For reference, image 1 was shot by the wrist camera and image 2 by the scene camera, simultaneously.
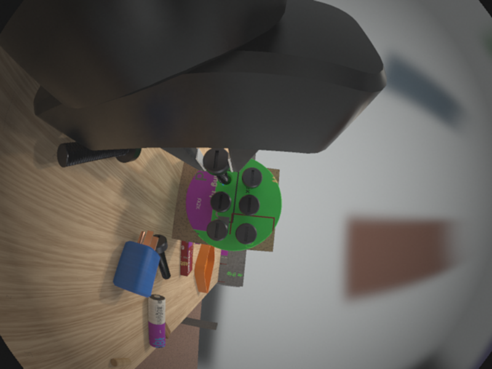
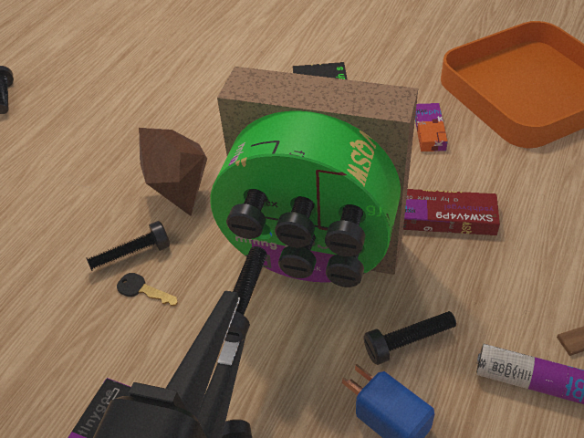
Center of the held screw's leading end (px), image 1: (223, 178)
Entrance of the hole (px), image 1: (226, 179)
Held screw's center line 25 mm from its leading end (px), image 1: (221, 172)
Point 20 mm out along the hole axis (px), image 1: (224, 175)
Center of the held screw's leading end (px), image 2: (258, 251)
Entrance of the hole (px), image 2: (260, 230)
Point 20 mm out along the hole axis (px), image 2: (251, 253)
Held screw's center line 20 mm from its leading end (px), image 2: (249, 275)
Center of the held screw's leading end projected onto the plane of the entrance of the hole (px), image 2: (266, 232)
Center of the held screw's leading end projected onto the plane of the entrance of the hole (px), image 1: (224, 182)
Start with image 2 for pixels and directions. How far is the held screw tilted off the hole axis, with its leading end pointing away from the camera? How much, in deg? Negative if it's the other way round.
0.0
